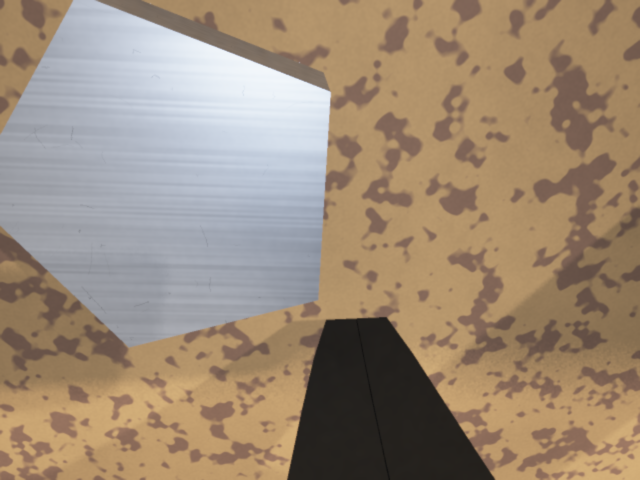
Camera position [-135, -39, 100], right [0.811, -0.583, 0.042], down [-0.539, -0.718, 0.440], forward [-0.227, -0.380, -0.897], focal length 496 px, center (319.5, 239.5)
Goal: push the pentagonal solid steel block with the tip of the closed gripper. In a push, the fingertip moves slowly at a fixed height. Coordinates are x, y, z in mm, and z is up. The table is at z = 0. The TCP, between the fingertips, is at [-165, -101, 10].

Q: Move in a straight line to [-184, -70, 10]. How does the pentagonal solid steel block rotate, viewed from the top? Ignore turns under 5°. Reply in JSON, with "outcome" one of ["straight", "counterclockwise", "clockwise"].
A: {"outcome": "clockwise"}

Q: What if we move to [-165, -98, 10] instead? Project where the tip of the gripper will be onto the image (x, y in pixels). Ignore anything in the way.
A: [348, 325]
